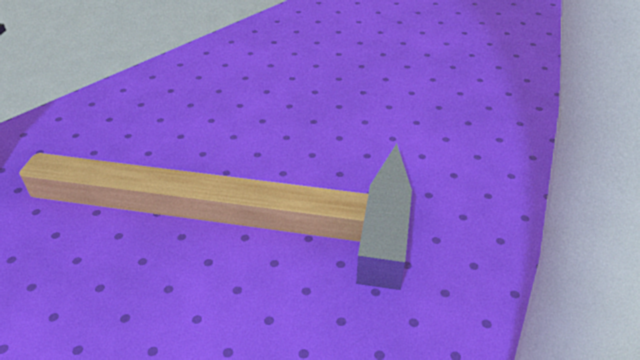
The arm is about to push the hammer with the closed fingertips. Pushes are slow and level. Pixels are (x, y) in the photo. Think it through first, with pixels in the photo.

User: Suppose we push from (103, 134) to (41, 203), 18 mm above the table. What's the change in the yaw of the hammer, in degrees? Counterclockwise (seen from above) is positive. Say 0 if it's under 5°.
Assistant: Center of mass: (360, 217)
Looking along the push, its line passes 205 mm right of the center of mass.
Pushing on the right turns it counterclockwise.
Answer: 12
